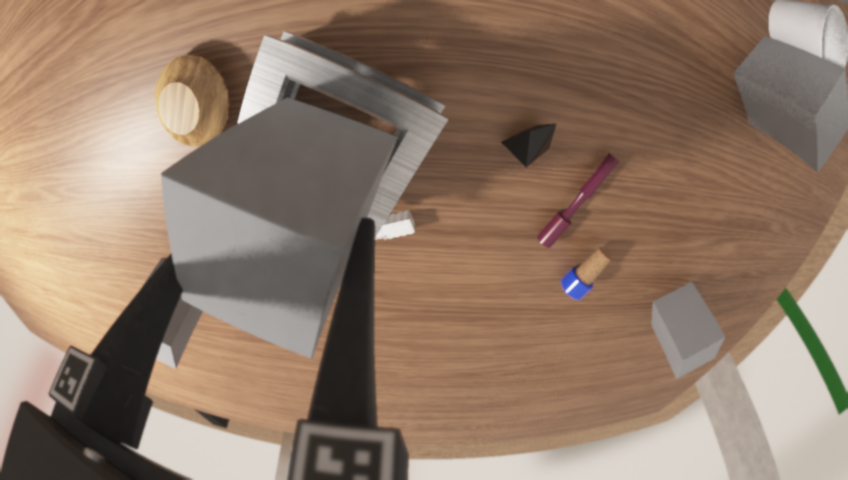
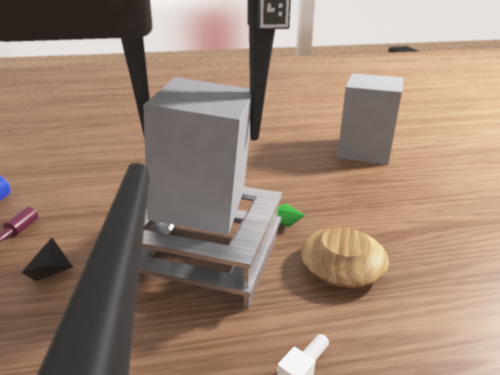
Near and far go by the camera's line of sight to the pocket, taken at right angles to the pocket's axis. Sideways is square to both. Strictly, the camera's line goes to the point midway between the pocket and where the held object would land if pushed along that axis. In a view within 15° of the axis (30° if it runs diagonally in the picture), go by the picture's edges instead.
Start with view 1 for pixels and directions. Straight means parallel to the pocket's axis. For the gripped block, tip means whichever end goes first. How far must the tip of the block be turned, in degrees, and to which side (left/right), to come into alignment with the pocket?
6 degrees, left

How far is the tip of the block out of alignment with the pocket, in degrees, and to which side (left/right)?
6 degrees, right

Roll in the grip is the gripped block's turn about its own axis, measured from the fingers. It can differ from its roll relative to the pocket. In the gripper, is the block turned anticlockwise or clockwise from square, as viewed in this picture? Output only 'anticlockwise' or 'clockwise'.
clockwise

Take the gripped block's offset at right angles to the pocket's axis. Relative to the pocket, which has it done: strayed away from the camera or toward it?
away

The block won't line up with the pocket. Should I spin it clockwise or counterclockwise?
Spin it 7° clockwise.

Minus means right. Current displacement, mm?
-4 mm

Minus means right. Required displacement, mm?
4 mm

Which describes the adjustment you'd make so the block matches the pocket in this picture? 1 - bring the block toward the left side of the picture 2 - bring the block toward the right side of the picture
1
